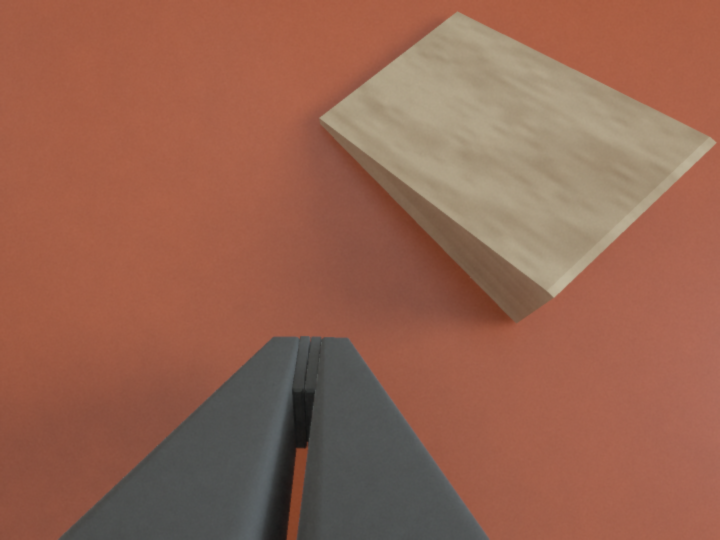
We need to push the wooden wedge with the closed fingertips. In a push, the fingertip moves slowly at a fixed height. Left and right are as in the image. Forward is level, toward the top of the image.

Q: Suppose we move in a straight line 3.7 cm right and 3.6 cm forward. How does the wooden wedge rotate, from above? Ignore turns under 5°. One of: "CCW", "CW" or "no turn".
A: no turn

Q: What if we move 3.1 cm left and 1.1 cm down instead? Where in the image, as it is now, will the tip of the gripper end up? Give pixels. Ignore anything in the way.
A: (187, 370)
